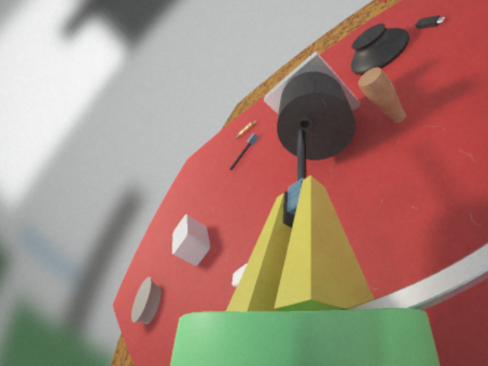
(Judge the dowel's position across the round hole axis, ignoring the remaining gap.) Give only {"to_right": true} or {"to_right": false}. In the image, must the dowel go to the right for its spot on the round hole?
{"to_right": true}
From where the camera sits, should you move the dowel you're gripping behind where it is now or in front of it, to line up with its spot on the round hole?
Behind
